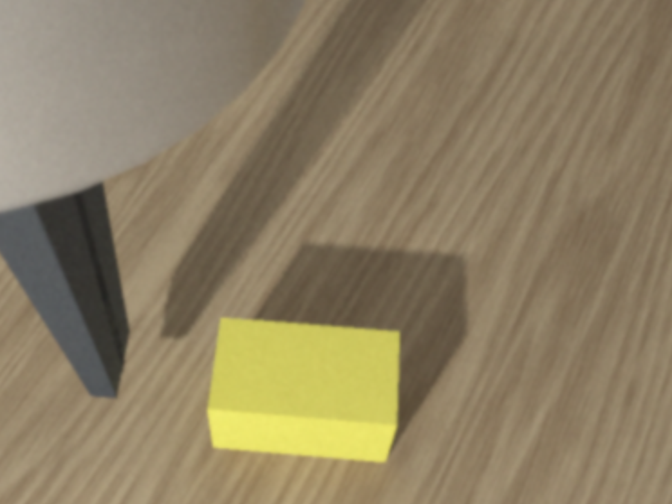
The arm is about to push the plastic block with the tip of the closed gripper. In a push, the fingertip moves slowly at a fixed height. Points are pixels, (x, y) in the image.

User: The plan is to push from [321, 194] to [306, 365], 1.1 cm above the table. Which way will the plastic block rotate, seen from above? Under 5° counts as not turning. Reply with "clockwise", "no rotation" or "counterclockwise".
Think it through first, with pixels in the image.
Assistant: In the image, it goes mostly down.
The center of mass is at [304, 390].
The push's line passes through the center of mass.
Pushing down, through the center of mass, slides it with almost no turn.
Answer: no rotation
